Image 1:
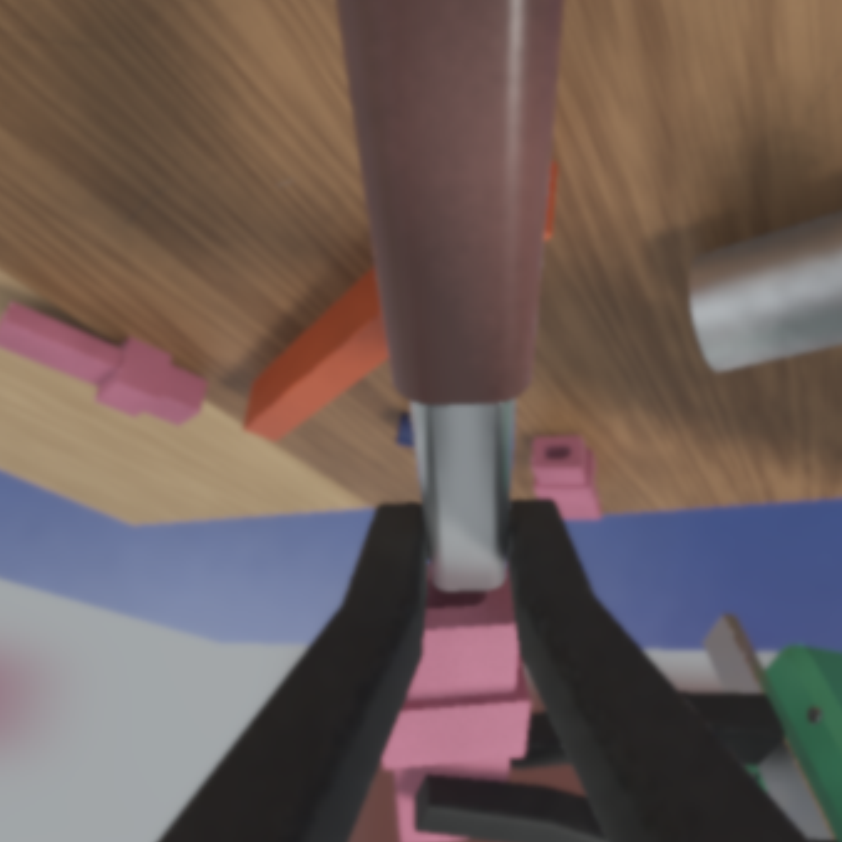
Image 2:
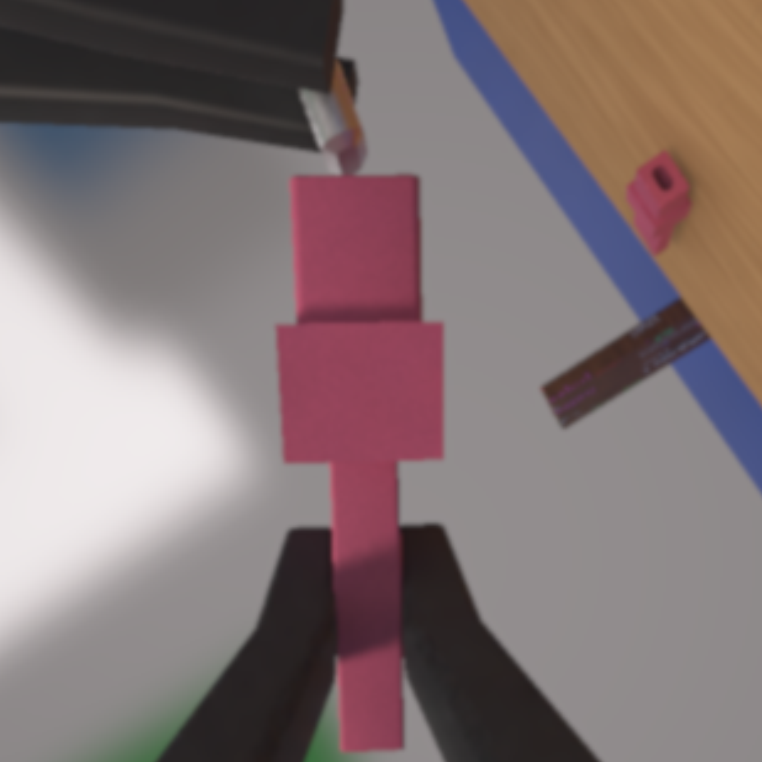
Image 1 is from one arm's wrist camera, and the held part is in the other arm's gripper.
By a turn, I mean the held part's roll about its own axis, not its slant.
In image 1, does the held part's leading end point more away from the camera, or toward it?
toward

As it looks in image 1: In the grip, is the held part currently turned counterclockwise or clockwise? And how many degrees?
0°
